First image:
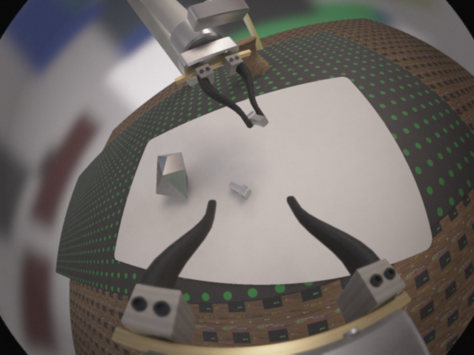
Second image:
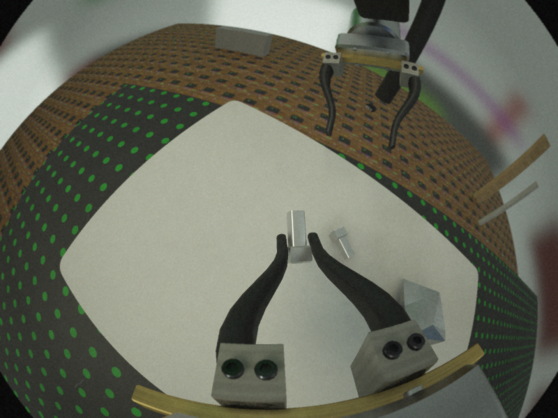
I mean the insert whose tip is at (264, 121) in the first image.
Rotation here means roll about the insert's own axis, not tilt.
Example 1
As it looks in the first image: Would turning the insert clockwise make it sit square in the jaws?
yes
